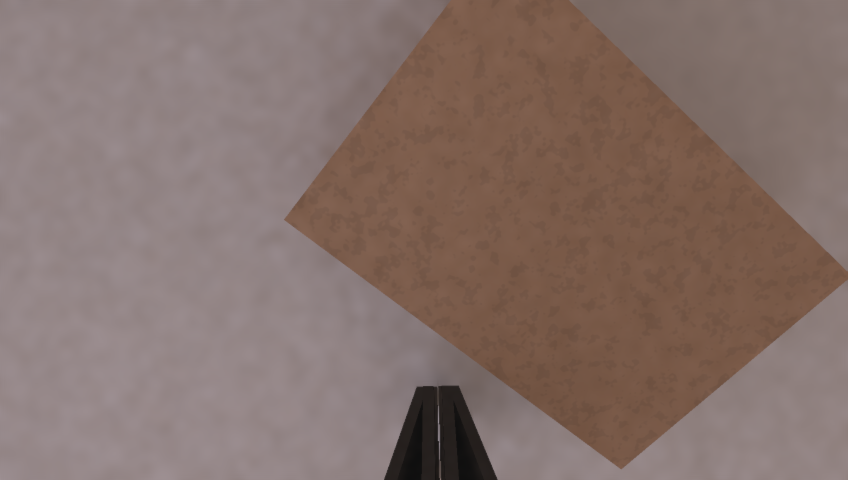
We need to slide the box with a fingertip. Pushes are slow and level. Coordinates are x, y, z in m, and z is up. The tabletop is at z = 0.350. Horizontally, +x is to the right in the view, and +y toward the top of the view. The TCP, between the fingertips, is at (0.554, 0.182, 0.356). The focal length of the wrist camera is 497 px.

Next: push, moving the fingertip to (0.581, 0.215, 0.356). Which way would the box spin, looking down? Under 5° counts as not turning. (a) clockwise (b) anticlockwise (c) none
b
